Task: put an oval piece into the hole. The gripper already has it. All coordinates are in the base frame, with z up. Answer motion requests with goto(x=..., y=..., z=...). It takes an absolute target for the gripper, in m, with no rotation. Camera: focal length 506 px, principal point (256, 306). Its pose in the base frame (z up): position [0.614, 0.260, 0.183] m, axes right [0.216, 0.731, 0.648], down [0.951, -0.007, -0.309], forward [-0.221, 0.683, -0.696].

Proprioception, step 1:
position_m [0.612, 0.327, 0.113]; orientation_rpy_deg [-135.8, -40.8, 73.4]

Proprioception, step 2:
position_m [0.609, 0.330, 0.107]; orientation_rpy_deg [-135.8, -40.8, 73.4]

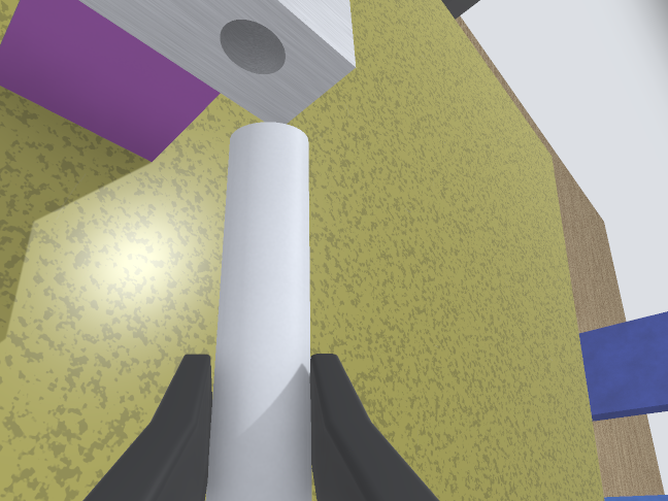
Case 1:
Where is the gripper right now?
[0.609, 0.330, 0.107]

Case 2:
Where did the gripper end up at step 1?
[0.612, 0.327, 0.113]

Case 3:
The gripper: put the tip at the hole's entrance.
goto(x=0.579, y=0.334, z=0.106)
